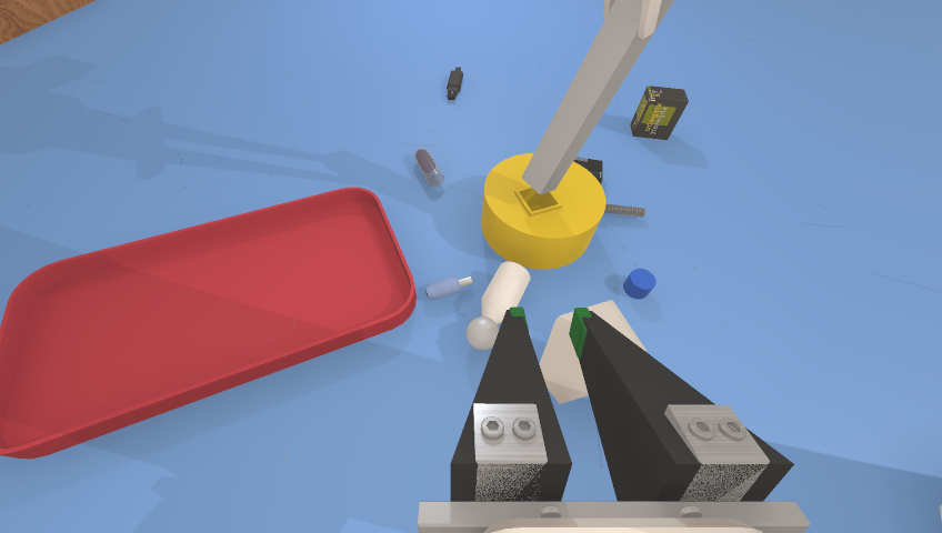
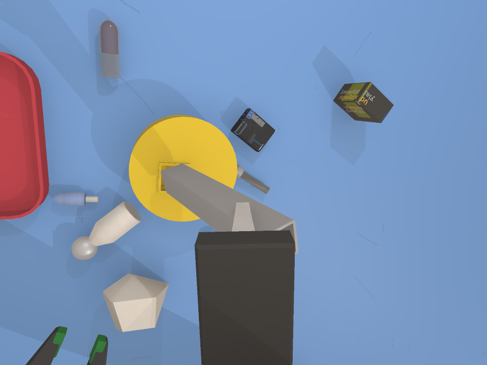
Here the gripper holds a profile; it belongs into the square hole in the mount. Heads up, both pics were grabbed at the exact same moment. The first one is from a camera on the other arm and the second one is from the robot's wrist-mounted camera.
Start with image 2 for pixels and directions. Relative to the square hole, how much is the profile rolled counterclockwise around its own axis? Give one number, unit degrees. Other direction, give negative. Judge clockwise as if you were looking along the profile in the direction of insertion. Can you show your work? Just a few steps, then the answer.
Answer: Across its leading end, its midline runs from (163, 182) to (186, 174)
Matched to the square hole, that would run from (163, 178) to (186, 177)
So it's rolled about 18° counterclockwise
So: 18
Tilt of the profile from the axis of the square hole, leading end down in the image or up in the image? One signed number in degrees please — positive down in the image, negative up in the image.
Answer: -2
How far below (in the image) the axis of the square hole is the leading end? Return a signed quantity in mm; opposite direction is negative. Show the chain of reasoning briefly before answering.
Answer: Leading end at (175, 178), square hole at (174, 178)
Gap along the axis ≈ 11.5 mm
Pushed straight in, it lands at (174, 174)
Its miss has a component of 3.6 px up in the image
Scale that way ≈ 1.15 px/mm
Offset = 3.6 / 1.15 = 3.1 mm
So: -3.1
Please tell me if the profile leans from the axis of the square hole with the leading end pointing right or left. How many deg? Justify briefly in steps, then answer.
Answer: Leading end at (175, 178)
50 mm back along its center line: (203, 196)
If it were straight, that would be at (180, 196)
The difference has a component of 23.1 px right
At about 1.5 px/mm, that's 23.1 / 1.5 = 15.4 mm
Its back end leans asin(15.4 / 50) = 18° that way, so its leading end points left
So: left, 18 deg
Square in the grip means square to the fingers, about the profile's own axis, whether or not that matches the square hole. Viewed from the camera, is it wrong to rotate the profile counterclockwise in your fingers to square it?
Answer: Yes
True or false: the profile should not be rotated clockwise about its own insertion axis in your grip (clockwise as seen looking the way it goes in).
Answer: False
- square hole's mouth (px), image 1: (538, 197)
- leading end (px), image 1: (538, 183)
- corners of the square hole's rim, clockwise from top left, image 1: (518, 191), (544, 184), (558, 204), (532, 211)
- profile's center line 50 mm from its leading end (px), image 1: (575, 119)
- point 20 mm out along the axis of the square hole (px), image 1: (543, 176)
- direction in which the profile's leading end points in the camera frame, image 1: [-0.32, 0.63, 0.71]
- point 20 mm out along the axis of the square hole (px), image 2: (176, 184)
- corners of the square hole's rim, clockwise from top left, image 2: (161, 165), (188, 166), (186, 191), (160, 190)
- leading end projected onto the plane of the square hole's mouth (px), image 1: (535, 195)
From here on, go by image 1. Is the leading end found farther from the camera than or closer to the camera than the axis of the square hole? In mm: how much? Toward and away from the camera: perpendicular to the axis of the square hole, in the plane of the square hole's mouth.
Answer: farther, 2.1 mm
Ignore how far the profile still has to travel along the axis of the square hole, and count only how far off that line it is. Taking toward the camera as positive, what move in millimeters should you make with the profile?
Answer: 2.1 mm
